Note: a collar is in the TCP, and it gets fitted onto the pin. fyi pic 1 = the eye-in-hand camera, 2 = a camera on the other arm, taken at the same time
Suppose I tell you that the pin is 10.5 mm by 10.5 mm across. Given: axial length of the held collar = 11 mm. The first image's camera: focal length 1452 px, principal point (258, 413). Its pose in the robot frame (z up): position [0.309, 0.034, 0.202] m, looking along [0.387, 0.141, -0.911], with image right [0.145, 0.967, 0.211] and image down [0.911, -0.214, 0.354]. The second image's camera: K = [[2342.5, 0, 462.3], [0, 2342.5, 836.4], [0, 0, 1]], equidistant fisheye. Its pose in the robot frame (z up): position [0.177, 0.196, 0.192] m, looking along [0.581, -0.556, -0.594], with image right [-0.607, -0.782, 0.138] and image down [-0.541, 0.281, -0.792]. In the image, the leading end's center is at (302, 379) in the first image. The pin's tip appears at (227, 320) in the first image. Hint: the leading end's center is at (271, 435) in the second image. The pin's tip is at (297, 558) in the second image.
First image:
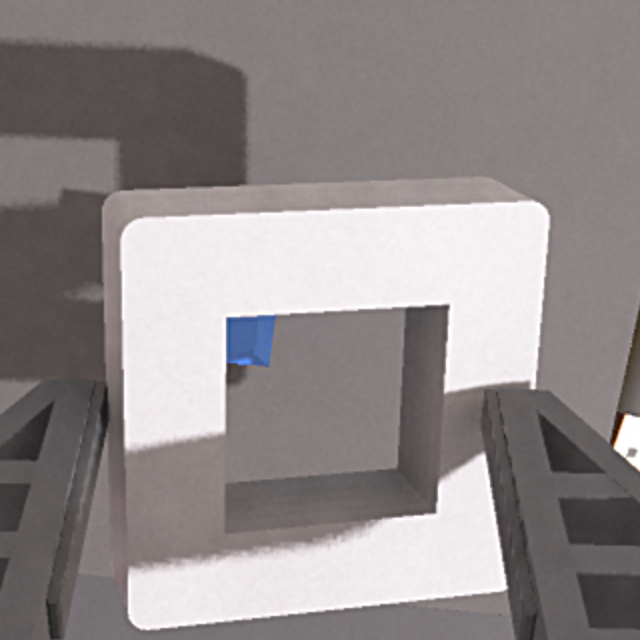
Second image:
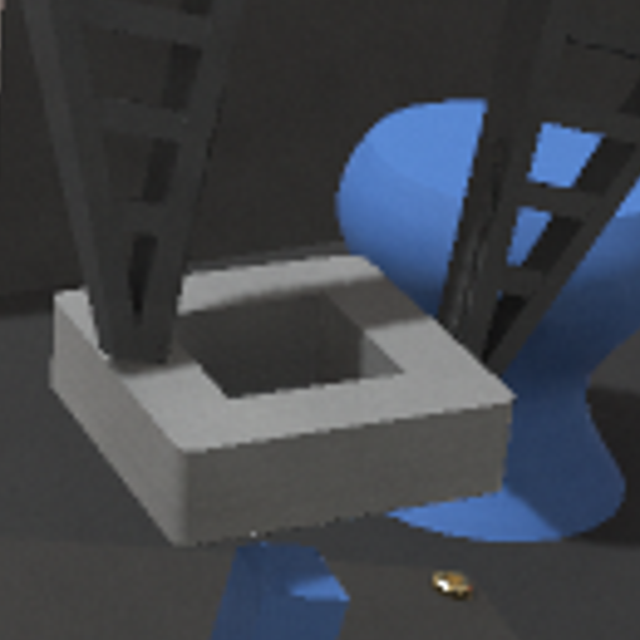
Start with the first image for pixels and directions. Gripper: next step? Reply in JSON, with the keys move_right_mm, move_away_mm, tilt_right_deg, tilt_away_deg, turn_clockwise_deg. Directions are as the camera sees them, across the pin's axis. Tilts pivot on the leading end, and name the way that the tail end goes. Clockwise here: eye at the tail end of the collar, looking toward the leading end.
{"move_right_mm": -6.8, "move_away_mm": -2.5, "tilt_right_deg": -12, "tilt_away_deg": -2, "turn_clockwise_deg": 6}
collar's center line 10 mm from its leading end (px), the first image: (331, 415)
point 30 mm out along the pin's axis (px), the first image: (232, 417)
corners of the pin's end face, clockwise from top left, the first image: (199, 287), (262, 293), (254, 353), (192, 347)
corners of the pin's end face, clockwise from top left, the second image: (261, 542), (314, 546), (333, 575), (279, 571)
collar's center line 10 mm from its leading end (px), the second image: (277, 354)
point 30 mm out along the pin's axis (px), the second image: (371, 322)
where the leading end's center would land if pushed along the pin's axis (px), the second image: (236, 550)
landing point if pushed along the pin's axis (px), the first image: (293, 335)
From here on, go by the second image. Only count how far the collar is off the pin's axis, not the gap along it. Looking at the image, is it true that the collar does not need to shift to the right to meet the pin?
No
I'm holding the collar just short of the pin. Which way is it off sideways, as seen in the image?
Left.
